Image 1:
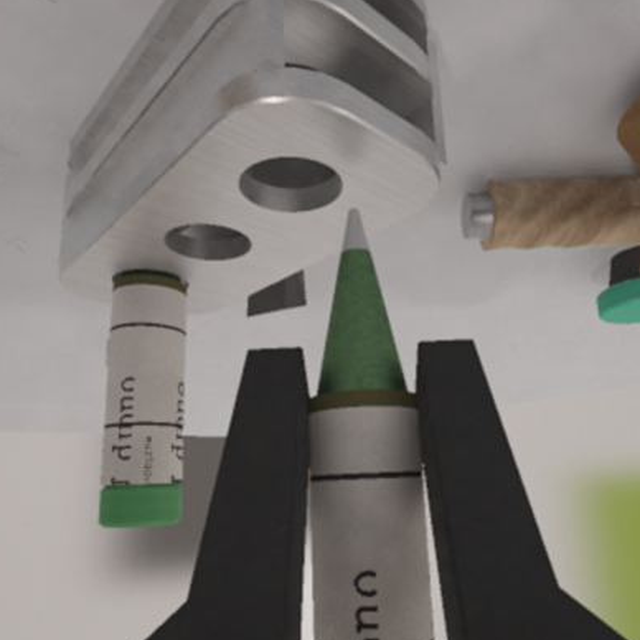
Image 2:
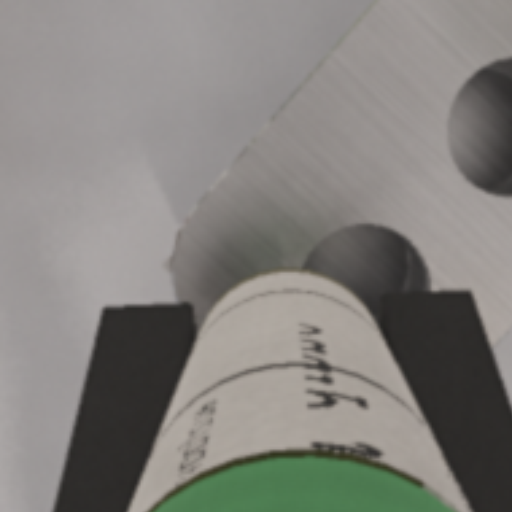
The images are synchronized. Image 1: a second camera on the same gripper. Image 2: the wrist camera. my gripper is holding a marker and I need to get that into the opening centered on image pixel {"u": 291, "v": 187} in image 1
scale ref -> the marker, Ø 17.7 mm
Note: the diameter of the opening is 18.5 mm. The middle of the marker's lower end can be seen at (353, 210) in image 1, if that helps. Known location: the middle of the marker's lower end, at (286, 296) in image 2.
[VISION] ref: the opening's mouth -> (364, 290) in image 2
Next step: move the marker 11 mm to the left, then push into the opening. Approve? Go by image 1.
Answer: Yes. It's already straight, so go ahead.
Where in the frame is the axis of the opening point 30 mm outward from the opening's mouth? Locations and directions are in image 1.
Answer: (294, 351)
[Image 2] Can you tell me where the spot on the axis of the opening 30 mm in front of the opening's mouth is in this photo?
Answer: (391, 339)
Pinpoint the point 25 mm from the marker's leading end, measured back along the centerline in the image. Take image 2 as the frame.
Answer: (288, 339)
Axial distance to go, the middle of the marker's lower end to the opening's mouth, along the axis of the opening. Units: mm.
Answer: 5 mm
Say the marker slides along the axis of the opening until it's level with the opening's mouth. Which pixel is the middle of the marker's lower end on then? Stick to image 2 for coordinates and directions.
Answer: (285, 290)
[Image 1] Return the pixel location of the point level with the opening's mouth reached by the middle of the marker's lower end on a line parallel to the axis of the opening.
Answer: (352, 185)
